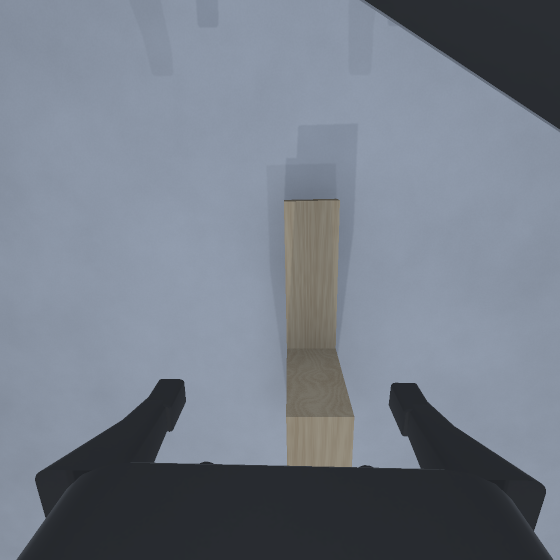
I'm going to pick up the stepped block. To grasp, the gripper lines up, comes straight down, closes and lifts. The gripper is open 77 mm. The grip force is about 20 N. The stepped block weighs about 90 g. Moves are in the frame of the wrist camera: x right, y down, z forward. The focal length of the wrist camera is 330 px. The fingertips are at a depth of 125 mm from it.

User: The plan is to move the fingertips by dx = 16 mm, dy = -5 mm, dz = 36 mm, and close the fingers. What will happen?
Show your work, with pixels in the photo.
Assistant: Open fingertips: [238, 356] and [397, 358]
Their height above the table: 51 mm
Way in: clear.
Between the pads: nothing. They close 12 mm to the side of it.
Answer: The fingers miss it, and close on air.

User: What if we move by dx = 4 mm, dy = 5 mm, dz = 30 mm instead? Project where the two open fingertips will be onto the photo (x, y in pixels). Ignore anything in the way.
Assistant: [212, 380] and [377, 382]

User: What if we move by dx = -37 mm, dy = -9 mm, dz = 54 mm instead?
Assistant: [146, 340] and [287, 342]

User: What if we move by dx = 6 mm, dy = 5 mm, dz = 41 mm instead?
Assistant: [220, 372] and [374, 375]

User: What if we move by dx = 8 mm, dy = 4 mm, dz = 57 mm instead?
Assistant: [228, 363] and [368, 365]

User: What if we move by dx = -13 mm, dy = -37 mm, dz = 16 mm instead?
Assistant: [166, 291] and [346, 292]

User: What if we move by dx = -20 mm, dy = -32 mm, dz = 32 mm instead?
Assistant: [162, 302] and [324, 303]

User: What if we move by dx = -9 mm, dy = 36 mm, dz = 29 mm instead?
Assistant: [185, 445] and [350, 449]

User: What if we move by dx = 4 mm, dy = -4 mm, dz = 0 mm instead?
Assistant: [196, 381] and [400, 384]
